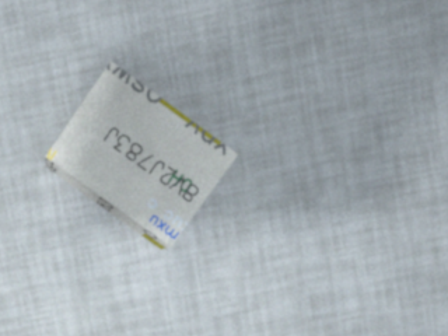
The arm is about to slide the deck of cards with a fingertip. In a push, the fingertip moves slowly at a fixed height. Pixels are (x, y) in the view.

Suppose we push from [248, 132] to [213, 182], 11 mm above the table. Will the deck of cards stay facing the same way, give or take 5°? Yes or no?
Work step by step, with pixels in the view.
In the view, it goes mostly down.
The center of mass is at [137, 160].
The push's line passes right of the center of mass.
Pushing down, right of the center of mass, turns it clockwise.
Answer: No
